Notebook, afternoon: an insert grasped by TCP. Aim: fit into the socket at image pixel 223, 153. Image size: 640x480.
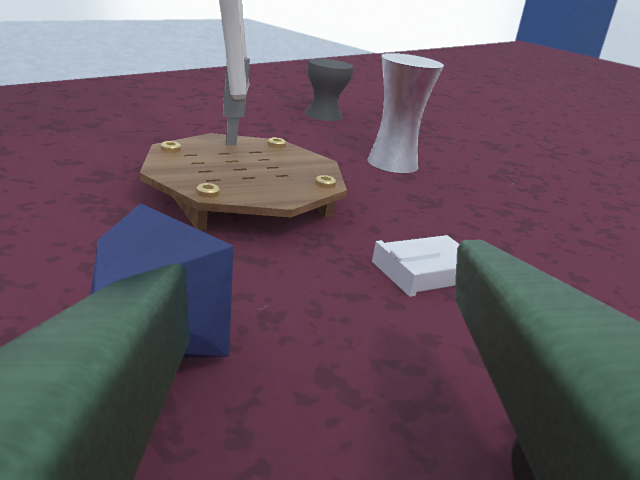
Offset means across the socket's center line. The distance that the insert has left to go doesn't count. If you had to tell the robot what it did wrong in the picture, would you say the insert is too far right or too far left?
I'd say it's too far right.
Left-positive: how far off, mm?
-2 mm
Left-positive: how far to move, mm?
2 mm
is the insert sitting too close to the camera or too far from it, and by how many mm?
too far from the camera, 10 mm
